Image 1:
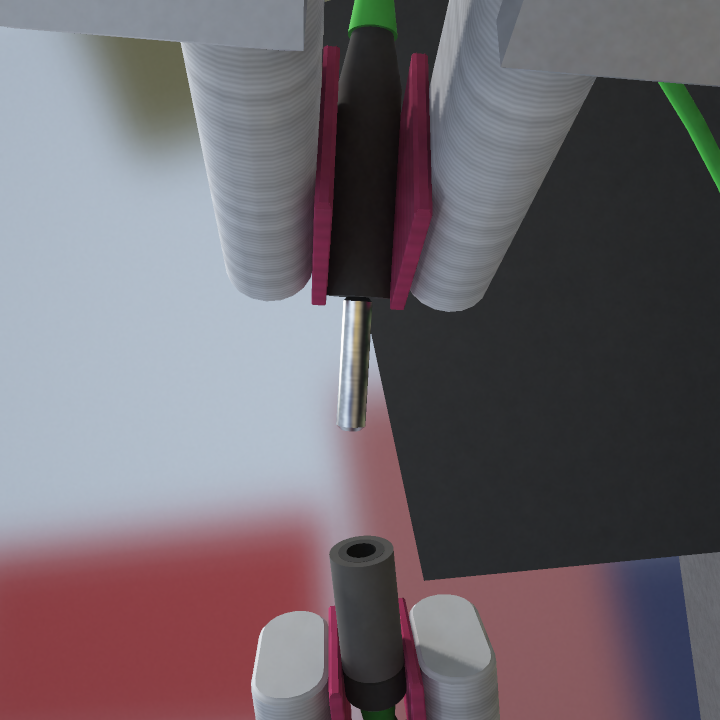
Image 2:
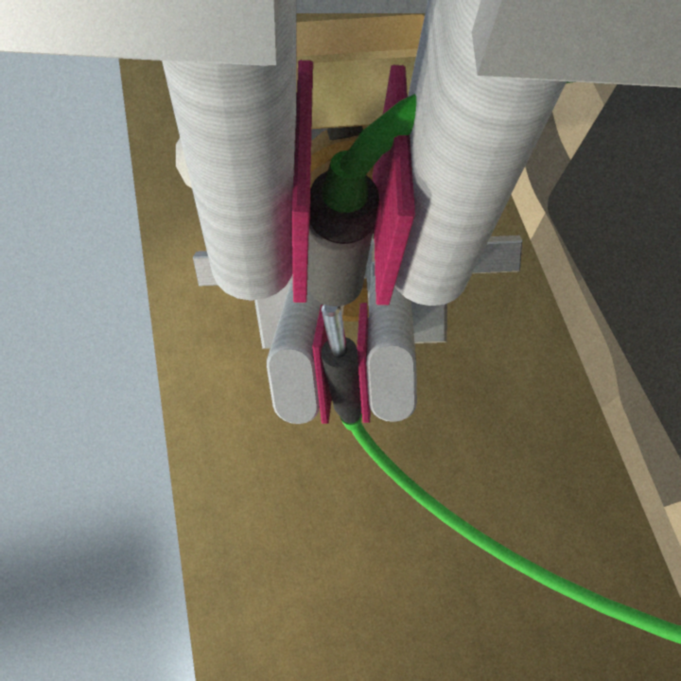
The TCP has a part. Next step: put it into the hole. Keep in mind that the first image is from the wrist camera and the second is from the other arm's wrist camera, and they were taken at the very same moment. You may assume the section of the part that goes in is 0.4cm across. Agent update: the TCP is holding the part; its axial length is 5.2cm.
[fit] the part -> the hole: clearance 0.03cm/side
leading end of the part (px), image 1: (350, 429)
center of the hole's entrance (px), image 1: (361, 550)
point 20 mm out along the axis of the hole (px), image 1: (347, 424)
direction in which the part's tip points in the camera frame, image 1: [-0.06, 1.00, 0.06]
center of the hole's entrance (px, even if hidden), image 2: (335, 281)
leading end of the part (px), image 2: (330, 307)
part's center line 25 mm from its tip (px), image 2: (342, 366)
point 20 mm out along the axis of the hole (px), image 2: (329, 331)
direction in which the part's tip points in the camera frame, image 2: [-0.10, -0.53, -0.84]
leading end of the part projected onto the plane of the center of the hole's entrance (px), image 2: (336, 251)
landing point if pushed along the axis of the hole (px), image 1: (365, 571)
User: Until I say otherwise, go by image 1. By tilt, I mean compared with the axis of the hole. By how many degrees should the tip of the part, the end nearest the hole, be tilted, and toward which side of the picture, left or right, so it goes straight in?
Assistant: 9° to the right
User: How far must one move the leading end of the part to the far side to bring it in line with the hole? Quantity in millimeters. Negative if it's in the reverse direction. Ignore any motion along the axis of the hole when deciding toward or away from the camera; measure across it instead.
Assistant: +6.2
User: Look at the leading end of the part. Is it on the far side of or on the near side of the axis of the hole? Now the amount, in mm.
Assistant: 6.2 mm to the near side
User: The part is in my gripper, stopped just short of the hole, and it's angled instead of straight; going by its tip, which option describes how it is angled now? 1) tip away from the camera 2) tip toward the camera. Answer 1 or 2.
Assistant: 2
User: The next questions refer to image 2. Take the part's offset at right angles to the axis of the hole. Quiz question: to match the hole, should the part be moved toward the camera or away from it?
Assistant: Toward it
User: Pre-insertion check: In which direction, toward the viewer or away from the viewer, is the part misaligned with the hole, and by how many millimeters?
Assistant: Away from the viewer, 6.2 mm
